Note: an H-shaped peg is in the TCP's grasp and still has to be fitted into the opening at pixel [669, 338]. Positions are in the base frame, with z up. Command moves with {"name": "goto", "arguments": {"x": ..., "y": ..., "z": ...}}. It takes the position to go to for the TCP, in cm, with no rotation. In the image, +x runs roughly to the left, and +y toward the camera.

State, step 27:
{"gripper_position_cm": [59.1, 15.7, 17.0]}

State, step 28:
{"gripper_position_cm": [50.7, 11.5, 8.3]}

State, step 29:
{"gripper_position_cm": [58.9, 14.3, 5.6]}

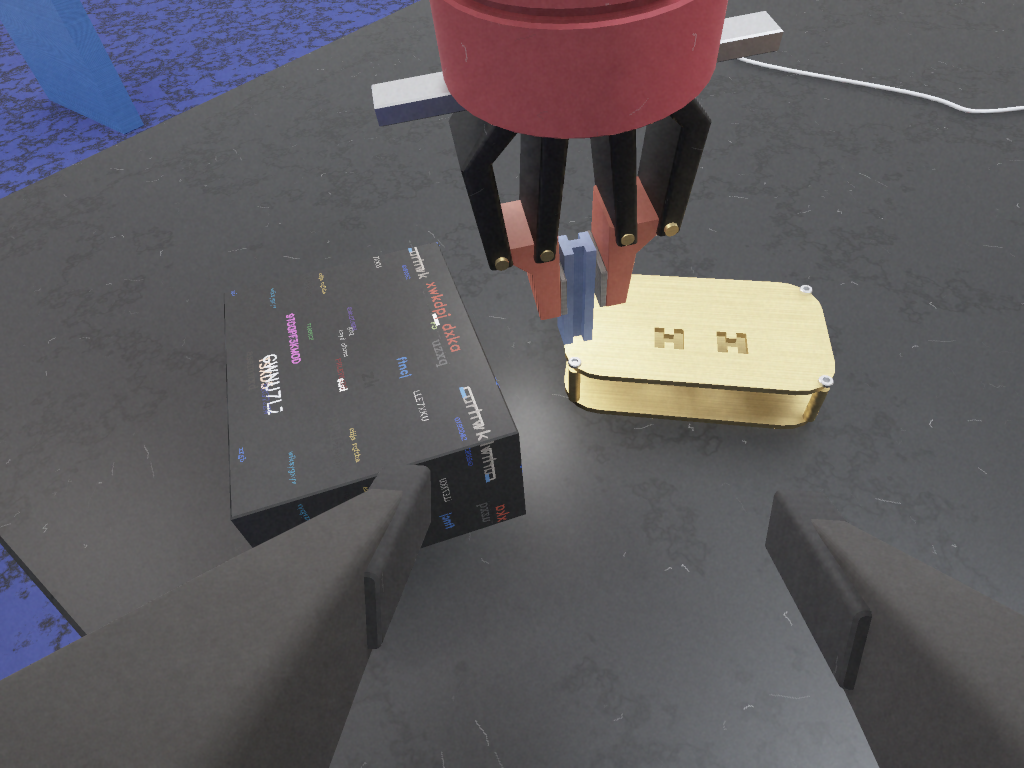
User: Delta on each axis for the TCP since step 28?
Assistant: [8.2, 2.8, -2.7]
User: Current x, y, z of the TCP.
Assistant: [58.9, 14.3, 5.6]
